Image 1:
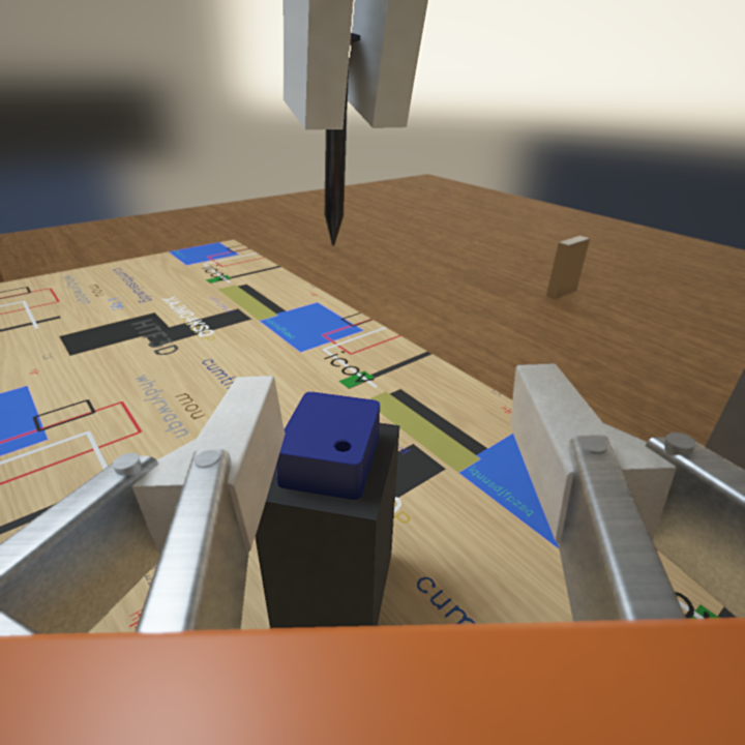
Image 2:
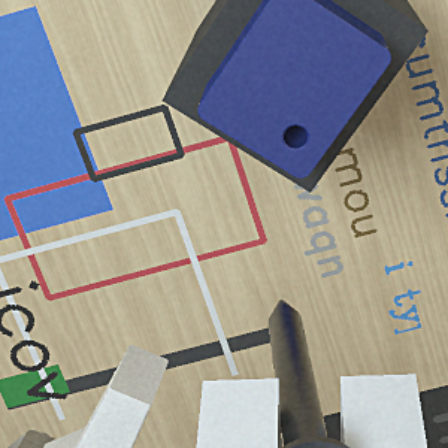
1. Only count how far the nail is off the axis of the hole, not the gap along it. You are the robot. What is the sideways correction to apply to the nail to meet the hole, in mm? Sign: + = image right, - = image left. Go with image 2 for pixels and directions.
+2.7 mm
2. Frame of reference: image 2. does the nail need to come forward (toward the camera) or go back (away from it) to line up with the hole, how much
forward, 1.7 mm
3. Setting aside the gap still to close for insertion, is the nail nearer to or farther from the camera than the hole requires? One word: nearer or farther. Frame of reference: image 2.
farther
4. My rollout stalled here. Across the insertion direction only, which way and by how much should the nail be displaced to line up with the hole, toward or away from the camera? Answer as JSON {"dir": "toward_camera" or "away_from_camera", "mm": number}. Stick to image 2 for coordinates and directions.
{"dir": "toward_camera", "mm": 1.7}
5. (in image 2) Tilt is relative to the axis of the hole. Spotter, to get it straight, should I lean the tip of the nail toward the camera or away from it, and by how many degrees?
Toward the camera, 6.2°
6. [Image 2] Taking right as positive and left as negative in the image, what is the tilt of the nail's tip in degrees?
-4.9°
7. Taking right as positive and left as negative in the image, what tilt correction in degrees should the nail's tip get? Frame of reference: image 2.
4.9°
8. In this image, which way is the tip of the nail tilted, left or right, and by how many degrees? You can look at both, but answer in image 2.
Left, 4.9 degrees
